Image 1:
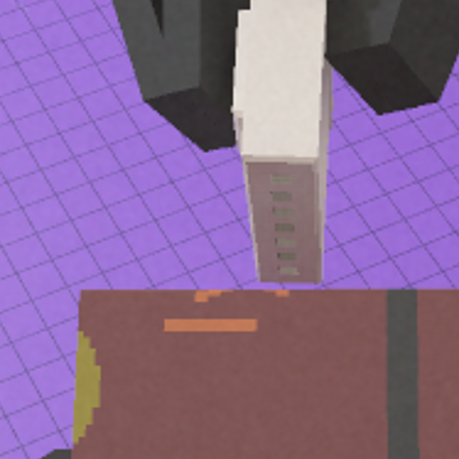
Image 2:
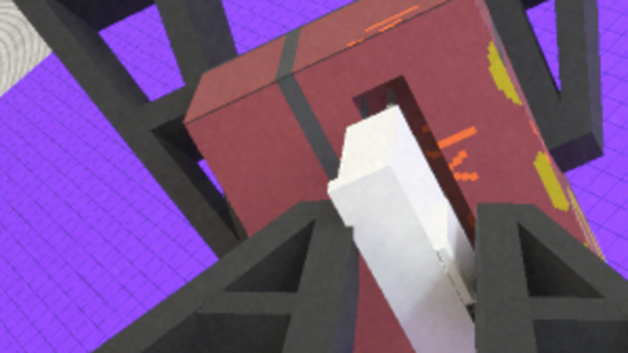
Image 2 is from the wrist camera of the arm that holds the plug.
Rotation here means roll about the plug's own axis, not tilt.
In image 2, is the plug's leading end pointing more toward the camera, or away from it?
away
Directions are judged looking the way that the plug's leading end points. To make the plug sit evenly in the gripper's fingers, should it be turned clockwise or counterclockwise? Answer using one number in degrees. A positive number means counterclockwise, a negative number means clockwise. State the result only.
-26
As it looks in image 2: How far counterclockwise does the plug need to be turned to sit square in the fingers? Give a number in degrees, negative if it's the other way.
-26
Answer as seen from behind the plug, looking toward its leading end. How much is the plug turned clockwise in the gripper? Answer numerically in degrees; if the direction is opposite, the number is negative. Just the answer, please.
-26
